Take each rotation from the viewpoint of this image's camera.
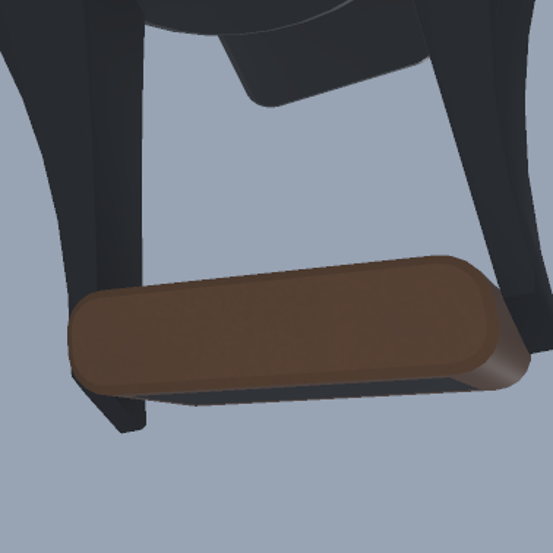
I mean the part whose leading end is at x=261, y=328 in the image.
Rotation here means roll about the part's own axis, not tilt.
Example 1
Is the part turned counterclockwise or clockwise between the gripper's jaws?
Clockwise
